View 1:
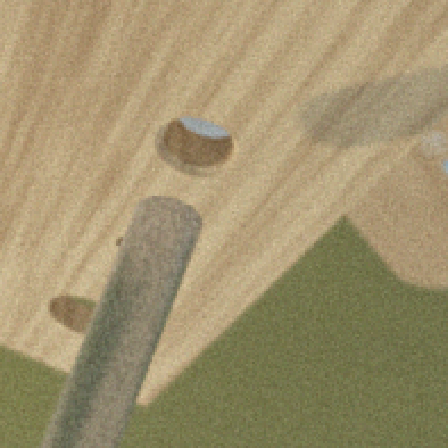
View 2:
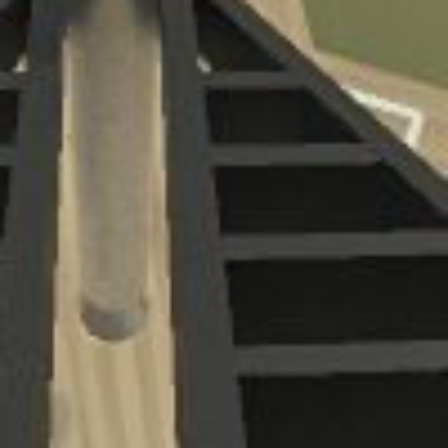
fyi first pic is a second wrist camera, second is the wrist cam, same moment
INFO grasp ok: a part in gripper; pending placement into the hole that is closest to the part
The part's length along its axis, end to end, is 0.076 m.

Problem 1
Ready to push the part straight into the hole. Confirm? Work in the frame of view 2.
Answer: Yes. It's lined up and straight, so slide it straight in.
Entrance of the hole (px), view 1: (195, 148)
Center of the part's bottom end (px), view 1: (168, 219)
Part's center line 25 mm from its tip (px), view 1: (88, 425)
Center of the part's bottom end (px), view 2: (113, 278)
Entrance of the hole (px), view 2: (113, 308)
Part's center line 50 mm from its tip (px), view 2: (112, 51)
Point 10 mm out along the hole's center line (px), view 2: (113, 275)
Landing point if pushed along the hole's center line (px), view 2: (114, 308)
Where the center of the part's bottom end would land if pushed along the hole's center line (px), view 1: (195, 148)
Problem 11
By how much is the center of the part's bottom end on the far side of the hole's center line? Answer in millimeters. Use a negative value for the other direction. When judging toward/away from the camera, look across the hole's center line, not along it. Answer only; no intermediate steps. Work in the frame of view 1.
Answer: 0.0
